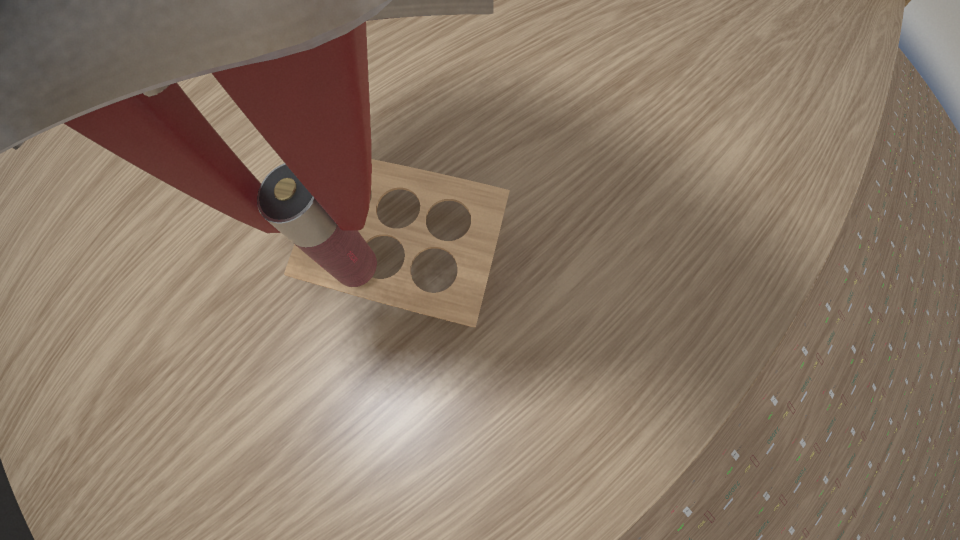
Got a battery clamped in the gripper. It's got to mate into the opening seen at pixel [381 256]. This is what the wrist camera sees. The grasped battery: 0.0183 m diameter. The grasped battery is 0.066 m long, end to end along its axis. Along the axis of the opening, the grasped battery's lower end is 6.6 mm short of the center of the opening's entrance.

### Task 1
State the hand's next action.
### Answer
Swing the battery's top 3° right, pivoting on its tip. Shift the battery 9.4 mm right and 5.9 mm up in the image. Then guide it straight in.
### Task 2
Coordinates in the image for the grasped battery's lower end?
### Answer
(355, 265)
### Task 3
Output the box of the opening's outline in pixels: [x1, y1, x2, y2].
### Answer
[359, 234, 404, 278]
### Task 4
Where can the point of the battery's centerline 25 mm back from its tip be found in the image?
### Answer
(334, 243)
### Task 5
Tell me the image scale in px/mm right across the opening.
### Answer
2.3
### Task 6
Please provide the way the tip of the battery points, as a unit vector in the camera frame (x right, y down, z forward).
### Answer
[0.00, 0.29, 0.96]
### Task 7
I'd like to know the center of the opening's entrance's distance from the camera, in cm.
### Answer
17.2 cm
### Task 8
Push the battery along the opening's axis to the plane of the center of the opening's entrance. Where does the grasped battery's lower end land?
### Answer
(359, 269)
